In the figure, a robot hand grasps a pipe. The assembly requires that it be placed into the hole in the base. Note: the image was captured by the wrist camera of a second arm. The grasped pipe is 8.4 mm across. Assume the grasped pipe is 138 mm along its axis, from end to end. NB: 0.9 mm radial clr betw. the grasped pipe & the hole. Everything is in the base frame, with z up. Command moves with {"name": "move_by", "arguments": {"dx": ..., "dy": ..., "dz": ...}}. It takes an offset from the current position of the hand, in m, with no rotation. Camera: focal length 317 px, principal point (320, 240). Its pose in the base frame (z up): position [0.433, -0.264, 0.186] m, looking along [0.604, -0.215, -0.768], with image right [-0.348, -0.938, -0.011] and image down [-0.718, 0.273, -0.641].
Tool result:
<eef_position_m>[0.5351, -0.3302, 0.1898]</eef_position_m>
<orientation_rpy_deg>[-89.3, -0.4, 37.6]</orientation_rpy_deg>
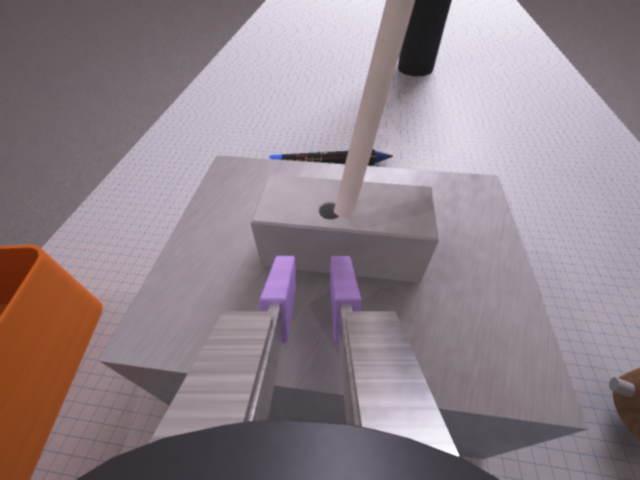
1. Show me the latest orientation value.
[-89.3, -0.4, 37.6]

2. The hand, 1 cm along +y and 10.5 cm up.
{"name": "move_by", "arguments": {"dx": 0.0000, "dy": 0.0100, "dz": 0.1050}}
